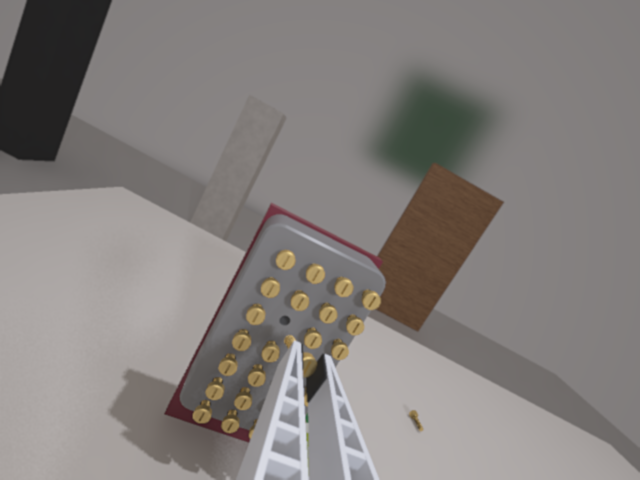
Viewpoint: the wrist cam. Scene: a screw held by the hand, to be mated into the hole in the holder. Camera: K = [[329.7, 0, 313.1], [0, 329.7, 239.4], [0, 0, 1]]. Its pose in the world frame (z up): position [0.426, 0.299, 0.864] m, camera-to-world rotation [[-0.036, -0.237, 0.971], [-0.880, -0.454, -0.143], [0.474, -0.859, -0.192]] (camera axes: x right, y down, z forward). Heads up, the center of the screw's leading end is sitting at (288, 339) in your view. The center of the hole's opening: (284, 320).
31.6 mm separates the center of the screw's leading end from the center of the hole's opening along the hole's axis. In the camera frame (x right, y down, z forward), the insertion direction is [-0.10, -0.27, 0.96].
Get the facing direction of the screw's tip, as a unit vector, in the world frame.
[0.93, 0.34, -0.14]
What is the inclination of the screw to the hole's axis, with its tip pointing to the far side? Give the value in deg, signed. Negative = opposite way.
-1
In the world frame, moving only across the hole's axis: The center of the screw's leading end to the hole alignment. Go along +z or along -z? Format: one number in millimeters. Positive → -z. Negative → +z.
+6
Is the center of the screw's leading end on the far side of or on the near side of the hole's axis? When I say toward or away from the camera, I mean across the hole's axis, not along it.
Near side
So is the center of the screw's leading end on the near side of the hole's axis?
Yes
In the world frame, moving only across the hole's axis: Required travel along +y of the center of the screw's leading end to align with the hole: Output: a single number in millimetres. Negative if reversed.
-1
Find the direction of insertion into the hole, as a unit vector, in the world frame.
[1.00, 0.07, 0.00]
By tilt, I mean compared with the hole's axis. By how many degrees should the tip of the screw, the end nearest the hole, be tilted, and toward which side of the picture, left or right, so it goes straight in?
18° to the right
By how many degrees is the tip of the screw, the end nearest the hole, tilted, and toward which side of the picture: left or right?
18° to the left
